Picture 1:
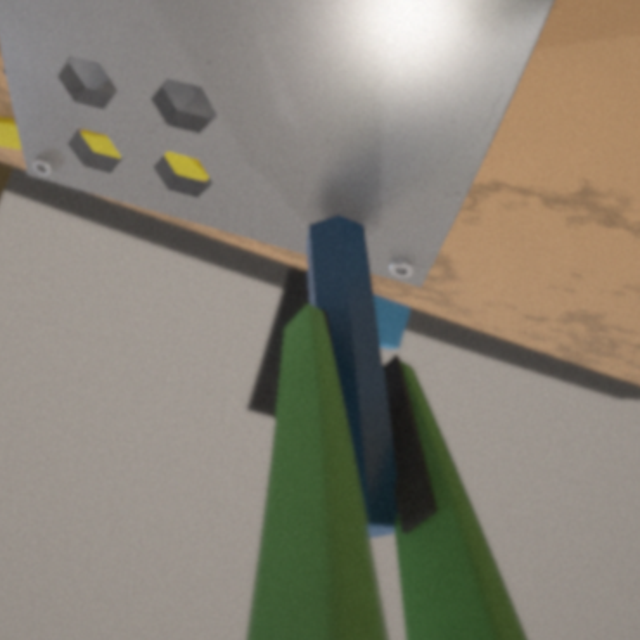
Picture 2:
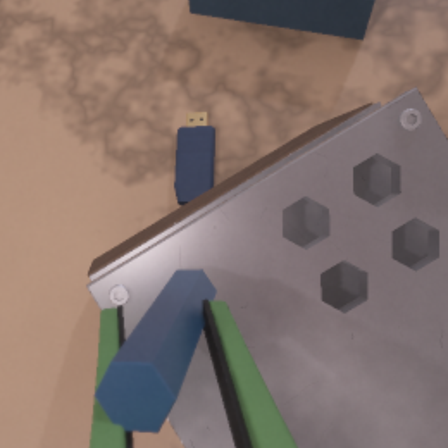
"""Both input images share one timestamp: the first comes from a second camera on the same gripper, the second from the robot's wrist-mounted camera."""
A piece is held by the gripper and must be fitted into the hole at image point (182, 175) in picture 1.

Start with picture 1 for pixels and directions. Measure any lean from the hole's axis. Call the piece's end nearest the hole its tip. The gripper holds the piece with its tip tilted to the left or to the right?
The tip is tilted to the left.

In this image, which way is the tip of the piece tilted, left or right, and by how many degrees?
Left, 17 degrees

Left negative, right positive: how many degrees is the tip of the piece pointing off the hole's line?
-17°

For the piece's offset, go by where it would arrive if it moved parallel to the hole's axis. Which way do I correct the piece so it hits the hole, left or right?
left

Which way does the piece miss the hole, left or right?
right
